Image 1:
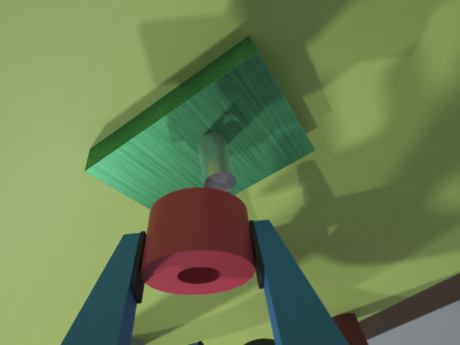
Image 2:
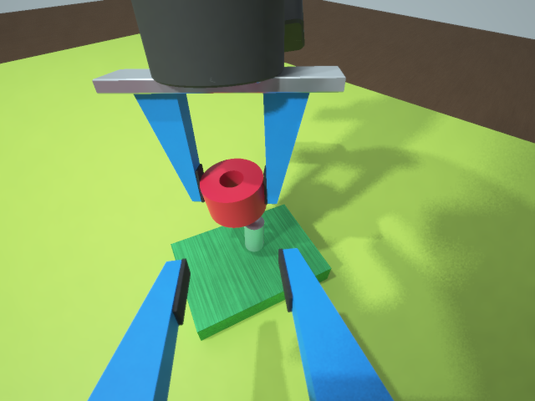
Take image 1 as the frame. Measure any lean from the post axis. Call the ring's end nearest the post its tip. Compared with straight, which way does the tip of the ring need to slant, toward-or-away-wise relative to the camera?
Away from the camera
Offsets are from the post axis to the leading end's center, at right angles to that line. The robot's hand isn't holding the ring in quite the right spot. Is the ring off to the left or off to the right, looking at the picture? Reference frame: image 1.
It's off to the left.
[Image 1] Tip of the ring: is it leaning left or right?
Right.
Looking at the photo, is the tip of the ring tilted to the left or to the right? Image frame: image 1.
To the right.
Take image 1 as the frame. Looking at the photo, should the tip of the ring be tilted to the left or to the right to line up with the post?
To the left.
